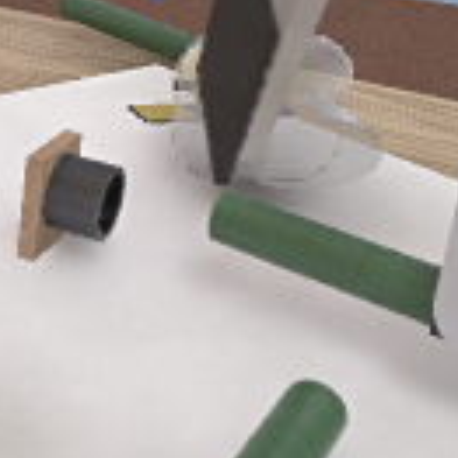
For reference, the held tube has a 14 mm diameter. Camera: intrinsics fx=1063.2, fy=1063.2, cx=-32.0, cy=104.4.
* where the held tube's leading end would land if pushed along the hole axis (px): (115, 186)
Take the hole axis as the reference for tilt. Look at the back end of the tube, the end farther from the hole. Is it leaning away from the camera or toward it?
Toward it
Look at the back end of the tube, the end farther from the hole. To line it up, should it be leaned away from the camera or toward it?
Away
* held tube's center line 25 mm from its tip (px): (311, 249)
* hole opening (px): (110, 204)
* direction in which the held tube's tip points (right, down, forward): [-0.75, -0.28, 0.60]
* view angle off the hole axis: 73 degrees
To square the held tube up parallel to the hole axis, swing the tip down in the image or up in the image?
down
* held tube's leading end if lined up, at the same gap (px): (217, 234)
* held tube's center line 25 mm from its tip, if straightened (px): (318, 242)
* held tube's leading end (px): (221, 215)
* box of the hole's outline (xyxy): [98, 174, 122, 234]
